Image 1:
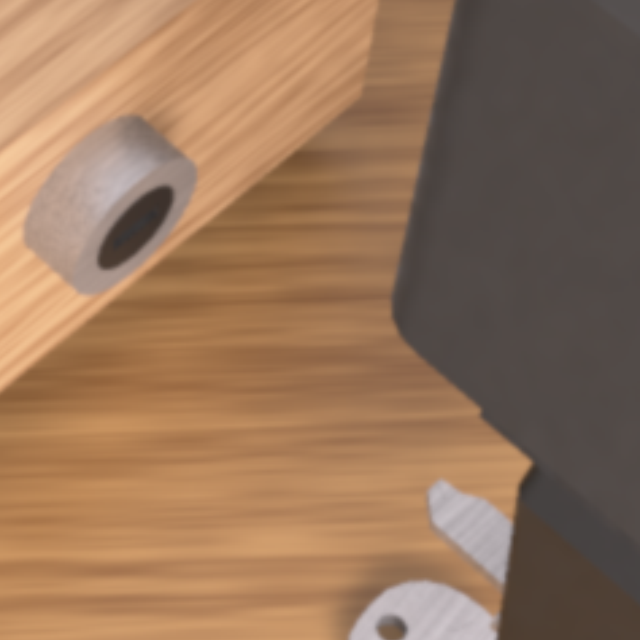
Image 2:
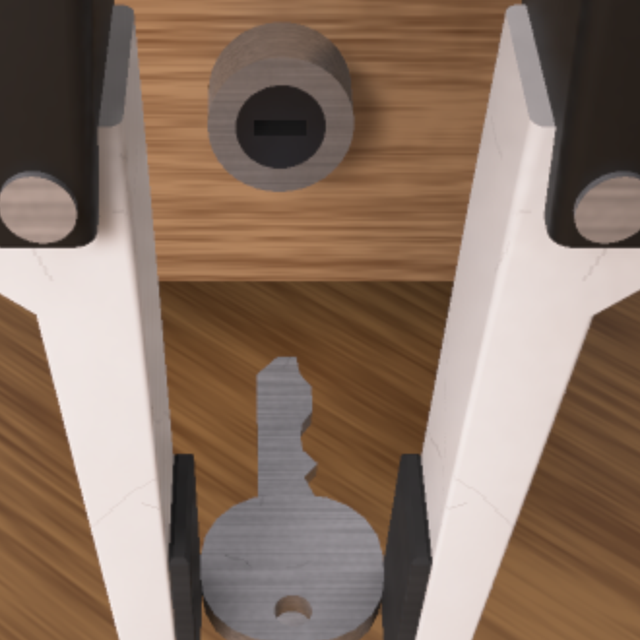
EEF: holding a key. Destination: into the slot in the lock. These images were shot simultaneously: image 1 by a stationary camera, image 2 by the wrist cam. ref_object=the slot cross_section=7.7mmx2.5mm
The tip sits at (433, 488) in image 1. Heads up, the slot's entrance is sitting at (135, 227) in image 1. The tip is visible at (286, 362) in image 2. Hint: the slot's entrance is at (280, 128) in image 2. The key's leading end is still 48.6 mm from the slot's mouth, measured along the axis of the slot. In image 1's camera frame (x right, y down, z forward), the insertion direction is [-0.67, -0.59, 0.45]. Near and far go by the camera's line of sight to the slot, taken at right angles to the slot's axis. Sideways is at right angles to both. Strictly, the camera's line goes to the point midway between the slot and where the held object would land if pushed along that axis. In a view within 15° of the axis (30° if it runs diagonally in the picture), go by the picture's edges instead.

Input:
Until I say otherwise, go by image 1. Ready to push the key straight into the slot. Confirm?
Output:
Yes. It's lined up and straight, so push it straight in.
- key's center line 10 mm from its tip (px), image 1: (499, 546)
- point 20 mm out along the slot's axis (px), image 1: (253, 331)
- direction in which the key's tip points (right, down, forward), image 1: [-0.67, -0.59, 0.45]
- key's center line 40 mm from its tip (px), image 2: (293, 633)
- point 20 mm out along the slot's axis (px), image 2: (282, 215)
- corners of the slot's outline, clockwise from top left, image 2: (254, 120), (307, 120), (306, 136), (254, 136)
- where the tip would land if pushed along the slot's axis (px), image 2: (281, 128)
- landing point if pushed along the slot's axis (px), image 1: (136, 227)
